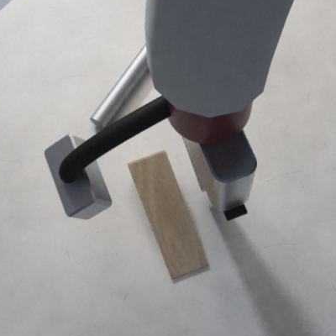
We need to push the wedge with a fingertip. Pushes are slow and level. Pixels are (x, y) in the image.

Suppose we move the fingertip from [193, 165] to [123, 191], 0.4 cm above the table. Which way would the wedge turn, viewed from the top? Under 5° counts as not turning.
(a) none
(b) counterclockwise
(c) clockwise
b
